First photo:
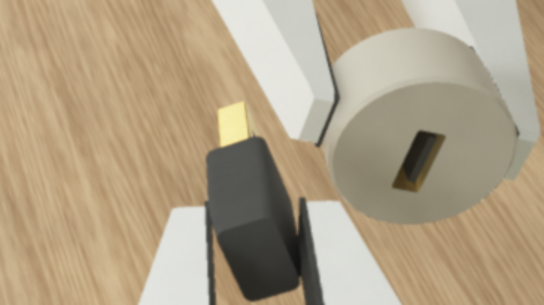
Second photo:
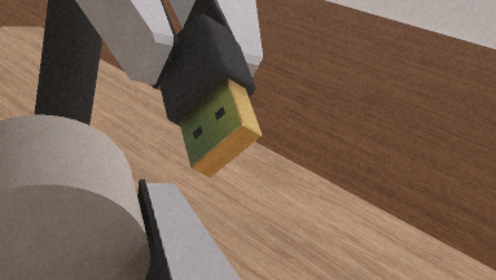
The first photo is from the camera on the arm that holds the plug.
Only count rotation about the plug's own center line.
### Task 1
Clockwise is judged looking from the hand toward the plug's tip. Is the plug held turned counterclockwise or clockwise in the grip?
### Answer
counterclockwise
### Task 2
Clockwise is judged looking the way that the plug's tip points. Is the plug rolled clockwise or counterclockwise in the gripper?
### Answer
counterclockwise
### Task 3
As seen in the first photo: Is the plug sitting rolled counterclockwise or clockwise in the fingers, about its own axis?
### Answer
counterclockwise
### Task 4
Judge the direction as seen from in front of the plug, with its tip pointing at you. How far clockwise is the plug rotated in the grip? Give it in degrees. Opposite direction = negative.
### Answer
19
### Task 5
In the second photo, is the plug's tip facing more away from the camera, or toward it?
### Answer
toward
